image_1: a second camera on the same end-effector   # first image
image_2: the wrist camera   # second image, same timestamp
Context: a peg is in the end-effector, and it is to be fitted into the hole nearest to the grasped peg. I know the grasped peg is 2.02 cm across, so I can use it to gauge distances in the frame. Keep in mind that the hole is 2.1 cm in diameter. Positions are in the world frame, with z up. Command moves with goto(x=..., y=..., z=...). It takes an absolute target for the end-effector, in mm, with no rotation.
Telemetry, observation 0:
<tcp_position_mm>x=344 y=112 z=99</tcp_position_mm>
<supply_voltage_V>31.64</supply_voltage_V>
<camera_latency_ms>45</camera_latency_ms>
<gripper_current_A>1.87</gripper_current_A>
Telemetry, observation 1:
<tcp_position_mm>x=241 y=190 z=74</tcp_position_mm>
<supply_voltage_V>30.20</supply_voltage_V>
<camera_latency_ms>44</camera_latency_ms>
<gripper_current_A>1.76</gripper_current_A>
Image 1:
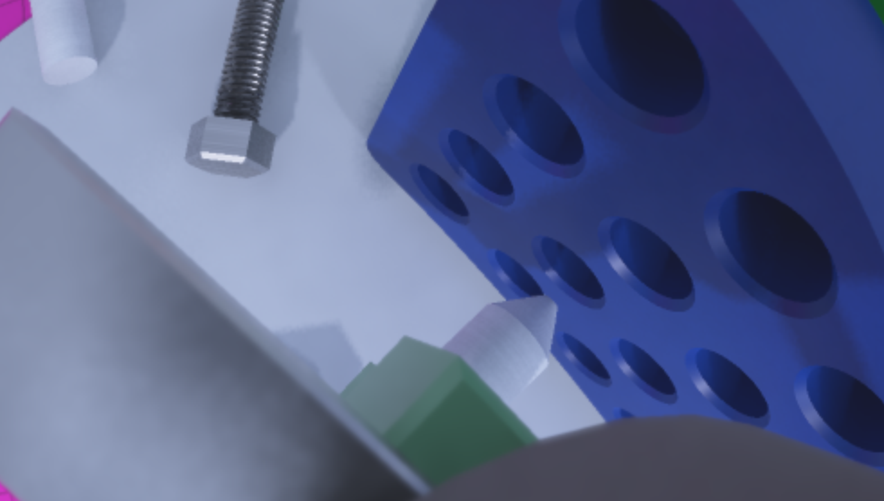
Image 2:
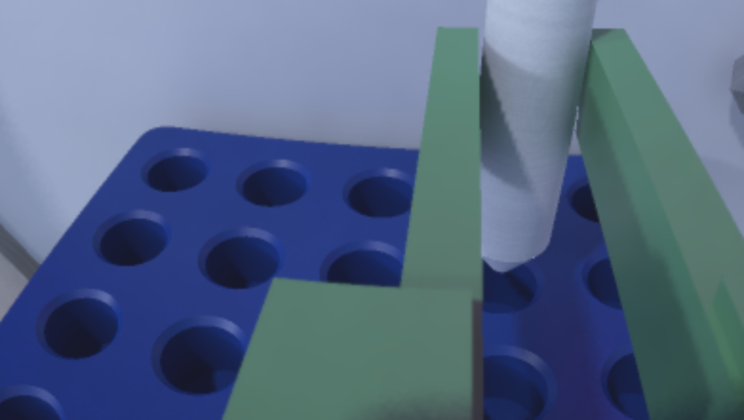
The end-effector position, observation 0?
x=344 y=112 z=99
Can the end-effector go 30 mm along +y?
goto(x=241, y=220, z=74)
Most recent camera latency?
44 ms
